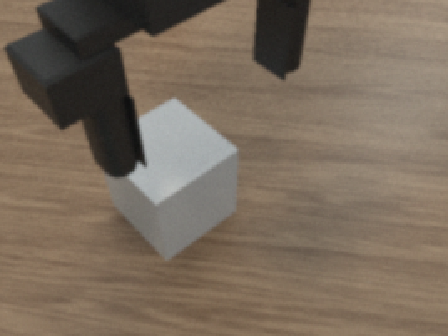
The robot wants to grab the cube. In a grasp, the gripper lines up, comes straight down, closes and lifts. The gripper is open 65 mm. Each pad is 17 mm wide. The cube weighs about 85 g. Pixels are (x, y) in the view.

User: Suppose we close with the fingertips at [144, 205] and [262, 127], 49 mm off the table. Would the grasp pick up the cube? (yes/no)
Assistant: no
